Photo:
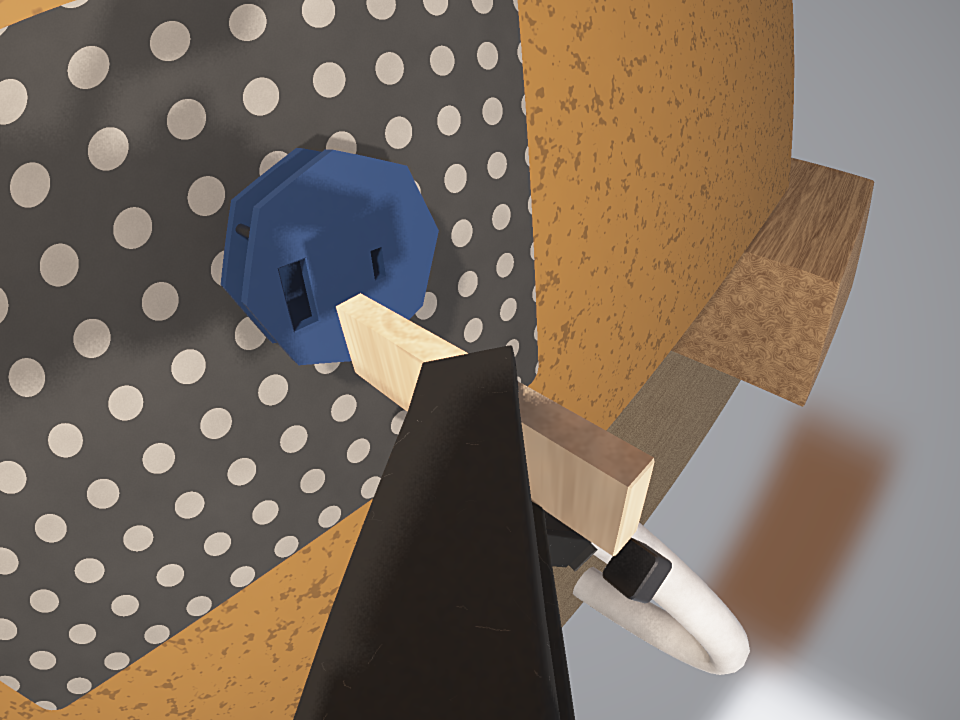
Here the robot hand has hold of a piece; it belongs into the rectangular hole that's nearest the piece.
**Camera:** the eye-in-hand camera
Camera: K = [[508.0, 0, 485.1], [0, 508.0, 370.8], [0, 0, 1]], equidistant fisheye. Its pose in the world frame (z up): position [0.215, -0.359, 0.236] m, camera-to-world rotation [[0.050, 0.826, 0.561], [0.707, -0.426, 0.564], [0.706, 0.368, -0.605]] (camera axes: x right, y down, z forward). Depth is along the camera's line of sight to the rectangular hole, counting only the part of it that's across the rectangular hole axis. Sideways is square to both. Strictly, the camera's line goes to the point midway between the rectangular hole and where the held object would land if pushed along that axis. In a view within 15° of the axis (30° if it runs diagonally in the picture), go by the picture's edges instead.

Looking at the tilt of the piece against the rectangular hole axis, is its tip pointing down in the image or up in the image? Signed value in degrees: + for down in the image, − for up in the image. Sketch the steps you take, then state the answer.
Tip at (356, 333)
50 mm back along its center line: (454, 397)
If it were straight, that would be at (453, 391)
The difference has a component of 5.2 px down in the image
At about 3.62 px/mm, that's 5.2 / 3.62 = 1.4 mm
Its tail end leans asin(1.4 / 50) = 2° that way, so its tip points up in the image
=> -2
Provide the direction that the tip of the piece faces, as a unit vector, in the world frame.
[-0.04, 0.00, -1.00]
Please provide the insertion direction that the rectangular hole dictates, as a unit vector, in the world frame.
[0.00, 0.00, -1.00]
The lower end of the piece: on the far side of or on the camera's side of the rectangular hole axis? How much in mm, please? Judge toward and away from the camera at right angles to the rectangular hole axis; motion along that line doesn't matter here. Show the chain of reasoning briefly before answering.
Tip at (356, 333), rectangular hole at (299, 295)
Gap along the axis ≈ 58.9 mm
Pushed straight in, it lands at (286, 290)
Its miss has a component of 14.1 px towards the camera
Scale that way ≈ 1.95 px/mm
Offset = 14.1 / 1.95 = 7.2 mm
=> 7.2 mm to the camera's side
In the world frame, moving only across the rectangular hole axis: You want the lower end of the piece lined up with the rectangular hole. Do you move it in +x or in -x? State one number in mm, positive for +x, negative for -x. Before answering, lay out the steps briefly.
Move down in the image ≈ -1.2 mm, along [0.65, -0.76, 0.00]
Move away from the camera ≈ 7.2 mm, along [0.76, 0.65, 0.00]
x: -1.2 × 0.65 + 7.2 × 0.76 = 4.7 mm
=> 4.7
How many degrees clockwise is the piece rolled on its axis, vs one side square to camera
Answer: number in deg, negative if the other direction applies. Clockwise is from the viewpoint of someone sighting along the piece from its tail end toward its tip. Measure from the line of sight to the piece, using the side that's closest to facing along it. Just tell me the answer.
34
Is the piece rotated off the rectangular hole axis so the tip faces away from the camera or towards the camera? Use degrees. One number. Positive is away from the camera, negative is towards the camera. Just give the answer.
-2
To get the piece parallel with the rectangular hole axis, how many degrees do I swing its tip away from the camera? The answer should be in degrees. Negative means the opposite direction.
2
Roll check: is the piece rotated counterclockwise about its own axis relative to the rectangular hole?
Yes
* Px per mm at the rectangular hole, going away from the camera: 1.9
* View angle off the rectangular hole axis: 30 degrees
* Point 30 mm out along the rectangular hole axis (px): (332, 315)
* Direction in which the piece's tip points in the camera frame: [-0.71, -0.40, 0.58]
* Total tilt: 2 degrees
